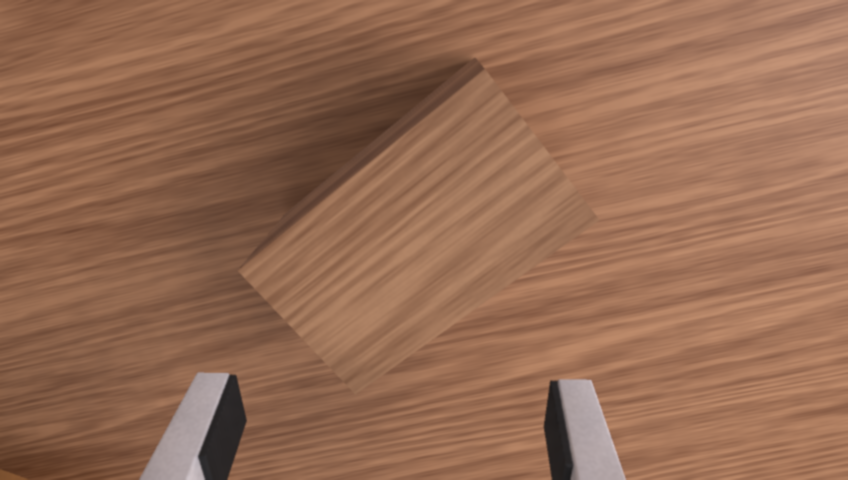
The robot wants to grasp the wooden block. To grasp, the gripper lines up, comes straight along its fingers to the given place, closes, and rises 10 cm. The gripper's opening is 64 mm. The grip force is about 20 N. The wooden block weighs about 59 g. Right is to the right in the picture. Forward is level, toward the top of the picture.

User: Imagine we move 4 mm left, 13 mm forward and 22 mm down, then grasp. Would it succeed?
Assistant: No

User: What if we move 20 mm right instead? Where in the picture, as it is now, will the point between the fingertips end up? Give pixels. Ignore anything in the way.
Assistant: (490, 401)

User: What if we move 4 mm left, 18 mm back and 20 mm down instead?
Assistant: (384, 417)

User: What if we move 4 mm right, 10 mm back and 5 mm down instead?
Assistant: (414, 428)
